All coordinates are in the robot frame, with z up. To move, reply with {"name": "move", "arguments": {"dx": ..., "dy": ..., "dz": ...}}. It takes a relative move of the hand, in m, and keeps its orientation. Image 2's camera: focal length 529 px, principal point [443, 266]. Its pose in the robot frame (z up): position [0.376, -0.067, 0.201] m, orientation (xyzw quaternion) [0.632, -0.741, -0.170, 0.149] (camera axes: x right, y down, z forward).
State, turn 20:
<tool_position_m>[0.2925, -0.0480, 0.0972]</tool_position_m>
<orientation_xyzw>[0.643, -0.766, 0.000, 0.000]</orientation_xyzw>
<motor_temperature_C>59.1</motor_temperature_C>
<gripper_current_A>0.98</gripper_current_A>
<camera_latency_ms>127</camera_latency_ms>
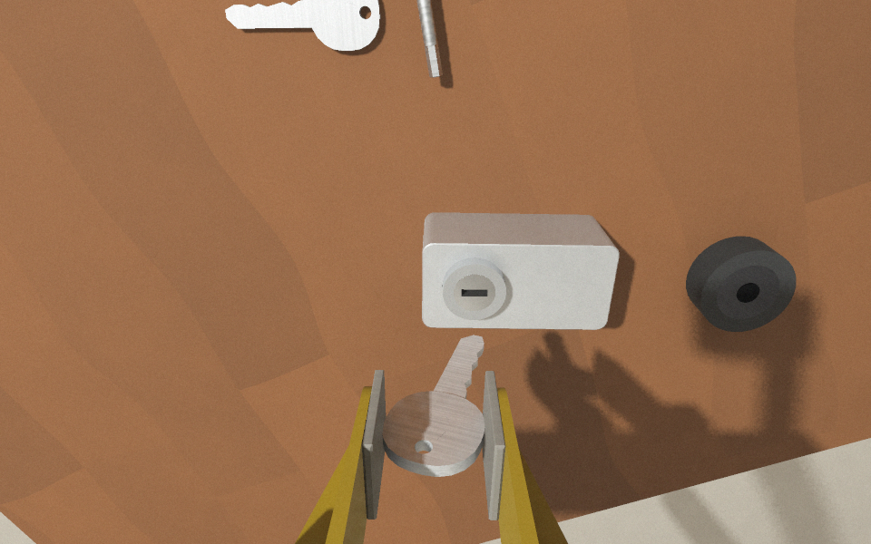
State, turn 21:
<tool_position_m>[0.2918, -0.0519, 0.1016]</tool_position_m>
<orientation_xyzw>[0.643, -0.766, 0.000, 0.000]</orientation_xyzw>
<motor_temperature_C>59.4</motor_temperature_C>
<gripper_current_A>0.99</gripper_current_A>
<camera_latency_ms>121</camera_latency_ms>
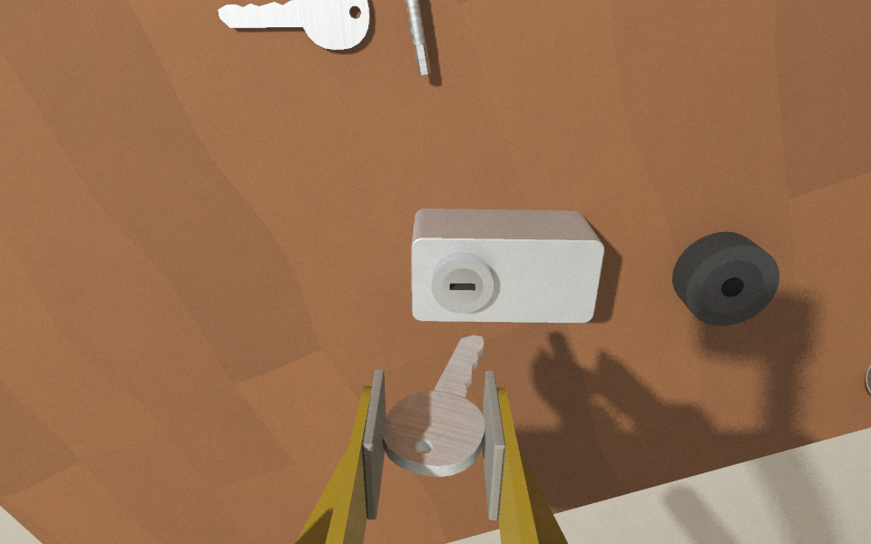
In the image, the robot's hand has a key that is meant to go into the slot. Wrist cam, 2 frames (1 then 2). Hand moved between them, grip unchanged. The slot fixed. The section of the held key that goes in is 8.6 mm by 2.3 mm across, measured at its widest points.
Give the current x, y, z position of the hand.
[0.2918, -0.0519, 0.1016]
